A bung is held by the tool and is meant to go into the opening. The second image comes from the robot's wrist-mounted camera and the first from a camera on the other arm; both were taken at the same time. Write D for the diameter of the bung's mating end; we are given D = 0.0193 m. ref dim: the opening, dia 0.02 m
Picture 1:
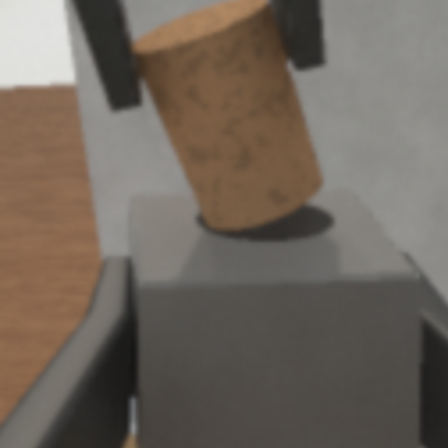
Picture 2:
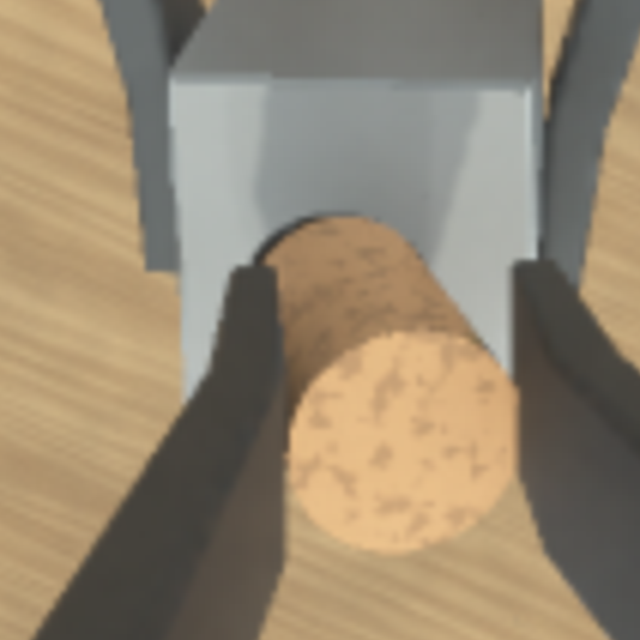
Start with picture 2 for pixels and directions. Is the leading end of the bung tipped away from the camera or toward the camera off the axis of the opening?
Away
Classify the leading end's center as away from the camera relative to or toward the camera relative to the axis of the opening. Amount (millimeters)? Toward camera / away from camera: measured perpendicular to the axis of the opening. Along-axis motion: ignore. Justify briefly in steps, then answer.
Picture 2: leading end at (338, 302), opening at (340, 306)
Picture 1: leading end at (264, 199), opening at (264, 219)
Let g be the gap along the axis, d the offset away from picture 2's camera, and s the offset to the right in picture 2
s ≈ -0.2 mm
In picture 2 it looks -0.3 mm out along the axis: 0.47 g + 0.88 d = -0.3
In picture 1 it looks 2.7 mm out along the axis: 0.95 g + 0.3 d + 0.04 s = 2.7
Solving: g = 3.6 mm, d = -2.2 mm
=> Toward, 2.2 mm
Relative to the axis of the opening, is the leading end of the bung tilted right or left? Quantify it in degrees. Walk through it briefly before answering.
Leading end at (338, 302)
20 mm back along its center line: (387, 401)
If it were straight, that would be at (307, 408)
The difference has a component of 74.9 px right
At about 11.47 px/mm, that's 74.9 / 11.47 = 6.5 mm
Its back end leans asin(6.5 / 20) = 19° that way, so its leading end points left
=> Left, 19°
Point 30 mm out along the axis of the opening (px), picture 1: (265, 12)
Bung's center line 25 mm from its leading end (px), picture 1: (203, 37)
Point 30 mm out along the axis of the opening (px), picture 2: (291, 470)
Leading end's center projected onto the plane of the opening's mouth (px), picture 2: (343, 285)
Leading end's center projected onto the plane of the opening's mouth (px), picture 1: (264, 223)
